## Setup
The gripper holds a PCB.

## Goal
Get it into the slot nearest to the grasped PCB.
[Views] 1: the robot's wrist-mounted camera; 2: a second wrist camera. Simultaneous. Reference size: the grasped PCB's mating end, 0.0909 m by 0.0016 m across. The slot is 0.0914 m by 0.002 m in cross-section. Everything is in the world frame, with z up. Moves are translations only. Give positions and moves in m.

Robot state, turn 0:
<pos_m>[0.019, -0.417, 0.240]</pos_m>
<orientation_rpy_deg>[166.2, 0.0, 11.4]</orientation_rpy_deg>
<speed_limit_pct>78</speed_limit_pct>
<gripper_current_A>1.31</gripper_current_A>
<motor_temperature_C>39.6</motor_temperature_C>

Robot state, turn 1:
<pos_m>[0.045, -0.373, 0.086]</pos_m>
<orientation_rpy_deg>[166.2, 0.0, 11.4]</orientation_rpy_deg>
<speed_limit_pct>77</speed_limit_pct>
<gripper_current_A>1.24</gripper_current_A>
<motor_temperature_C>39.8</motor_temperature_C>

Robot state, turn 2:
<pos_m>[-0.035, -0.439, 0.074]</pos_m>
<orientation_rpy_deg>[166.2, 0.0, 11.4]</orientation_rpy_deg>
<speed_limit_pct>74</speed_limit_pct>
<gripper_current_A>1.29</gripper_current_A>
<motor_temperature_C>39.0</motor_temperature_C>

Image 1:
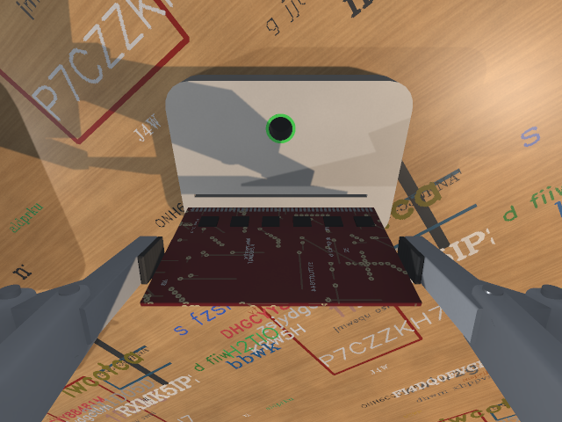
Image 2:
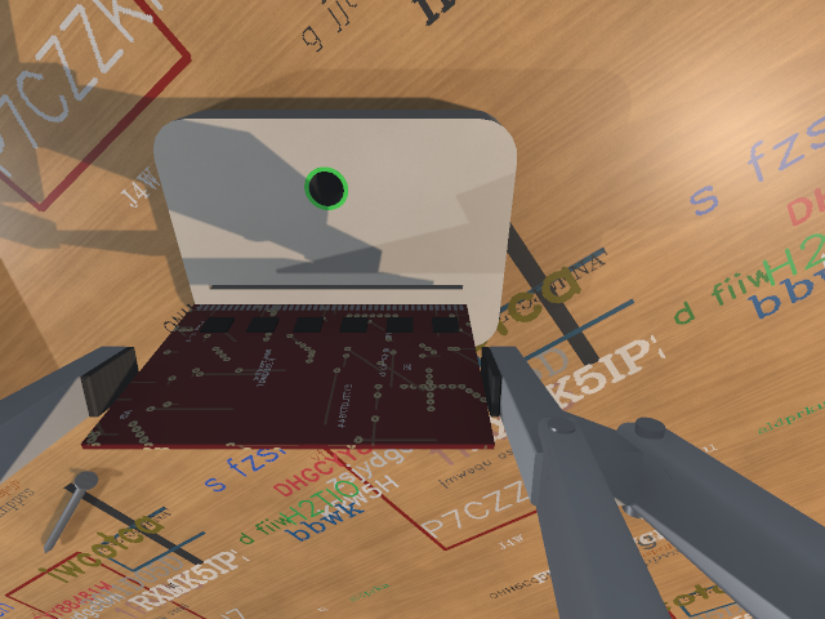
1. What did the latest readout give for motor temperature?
39.0 C

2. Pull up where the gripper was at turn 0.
[0.019, -0.417, 0.240]
